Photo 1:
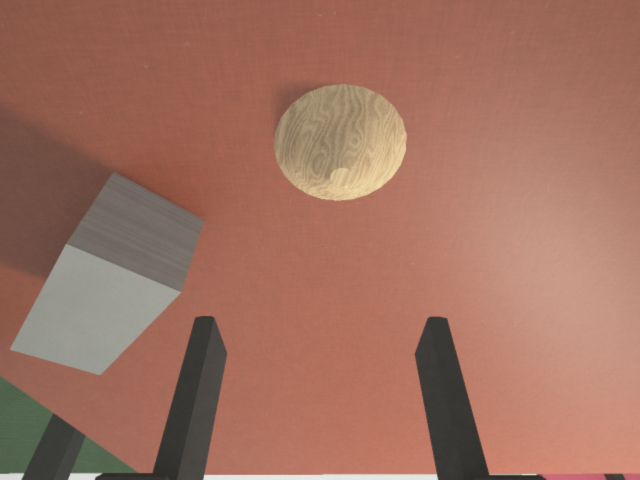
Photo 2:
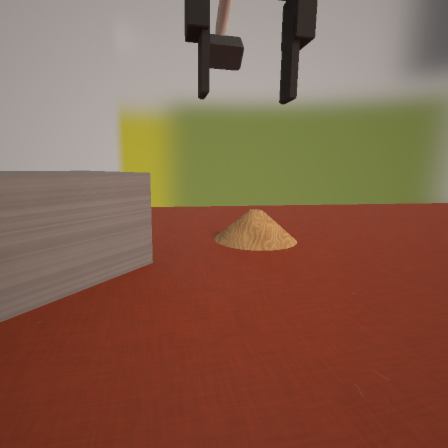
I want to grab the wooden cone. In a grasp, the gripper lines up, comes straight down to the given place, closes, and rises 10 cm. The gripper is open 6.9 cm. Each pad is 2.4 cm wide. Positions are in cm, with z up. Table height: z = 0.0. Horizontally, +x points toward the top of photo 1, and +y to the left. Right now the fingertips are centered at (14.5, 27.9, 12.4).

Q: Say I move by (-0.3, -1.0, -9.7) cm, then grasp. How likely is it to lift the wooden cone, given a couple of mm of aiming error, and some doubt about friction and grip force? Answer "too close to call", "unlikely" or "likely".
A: unlikely

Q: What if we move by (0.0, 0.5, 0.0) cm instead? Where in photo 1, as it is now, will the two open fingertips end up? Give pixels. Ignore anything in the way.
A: (207, 332) and (404, 333)

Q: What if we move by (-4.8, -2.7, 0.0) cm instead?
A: (302, 390) and (459, 390)
